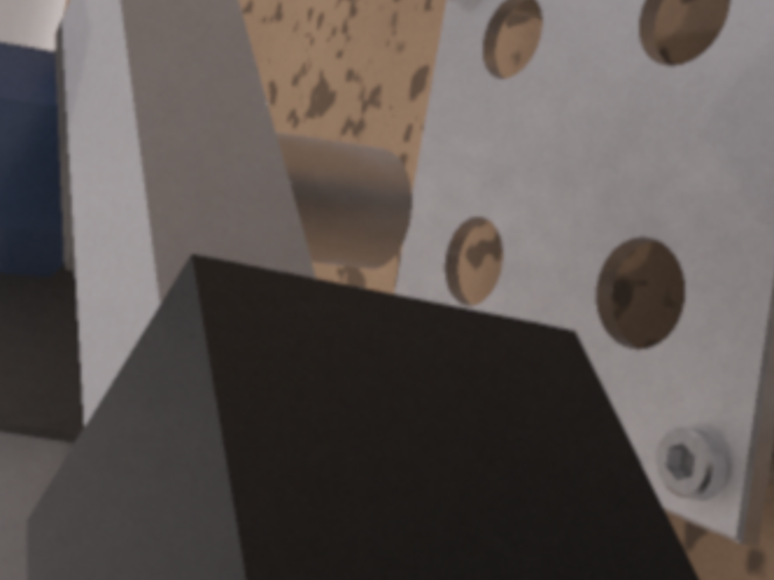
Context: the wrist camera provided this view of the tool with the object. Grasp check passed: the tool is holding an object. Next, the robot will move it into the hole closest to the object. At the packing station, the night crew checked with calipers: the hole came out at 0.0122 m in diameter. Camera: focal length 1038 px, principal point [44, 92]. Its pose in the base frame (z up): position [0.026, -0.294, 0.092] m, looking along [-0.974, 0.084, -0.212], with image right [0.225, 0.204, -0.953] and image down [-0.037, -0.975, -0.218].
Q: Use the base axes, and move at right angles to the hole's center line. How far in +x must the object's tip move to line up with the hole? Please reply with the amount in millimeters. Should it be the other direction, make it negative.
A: -2.4
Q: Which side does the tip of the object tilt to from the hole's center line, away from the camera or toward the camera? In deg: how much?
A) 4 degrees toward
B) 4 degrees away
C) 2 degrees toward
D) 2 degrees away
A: B
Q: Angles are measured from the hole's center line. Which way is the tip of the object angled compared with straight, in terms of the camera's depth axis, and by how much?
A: Away from the camera, 4°
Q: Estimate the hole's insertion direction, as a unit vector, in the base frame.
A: [0.00, 0.00, -1.00]
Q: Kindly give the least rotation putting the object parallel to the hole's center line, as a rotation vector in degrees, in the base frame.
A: [-4, -4, 0]
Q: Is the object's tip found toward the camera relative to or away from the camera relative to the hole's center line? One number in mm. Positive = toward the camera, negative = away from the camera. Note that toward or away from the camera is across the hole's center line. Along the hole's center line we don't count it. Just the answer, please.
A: 2.3
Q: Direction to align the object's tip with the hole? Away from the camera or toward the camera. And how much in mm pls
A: 2.3 mm away
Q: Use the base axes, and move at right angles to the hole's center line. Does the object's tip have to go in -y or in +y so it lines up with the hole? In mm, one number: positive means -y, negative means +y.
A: 2.7
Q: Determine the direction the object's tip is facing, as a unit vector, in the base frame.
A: [-0.07, 0.07, -0.99]
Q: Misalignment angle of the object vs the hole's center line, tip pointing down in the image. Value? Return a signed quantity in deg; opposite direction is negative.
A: -4
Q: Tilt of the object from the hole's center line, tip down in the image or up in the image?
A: Up
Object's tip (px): [373, 208]
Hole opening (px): [638, 292]
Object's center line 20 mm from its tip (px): [189, 183]
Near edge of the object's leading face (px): [411, 215]
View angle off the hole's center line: 47 degrees
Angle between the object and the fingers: 84 degrees
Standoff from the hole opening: 34.1 mm
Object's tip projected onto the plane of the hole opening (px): [660, 270]
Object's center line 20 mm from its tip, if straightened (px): [185, 167]
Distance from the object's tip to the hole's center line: 3.6 mm
